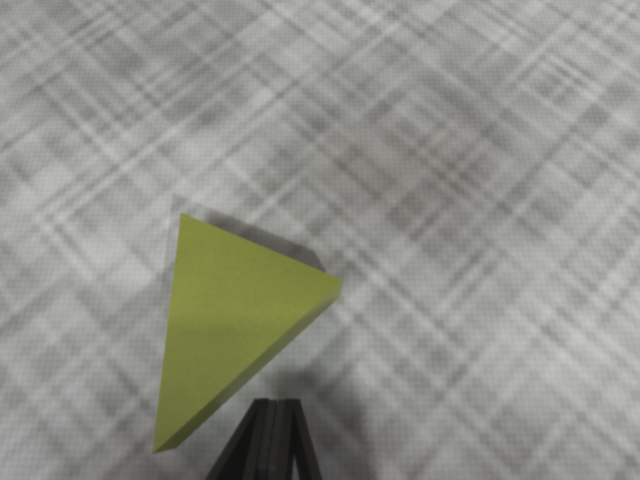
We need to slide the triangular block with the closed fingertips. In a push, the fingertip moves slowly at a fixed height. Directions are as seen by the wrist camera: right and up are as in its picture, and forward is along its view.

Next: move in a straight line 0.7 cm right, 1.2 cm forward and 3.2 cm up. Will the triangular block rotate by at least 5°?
Yes.
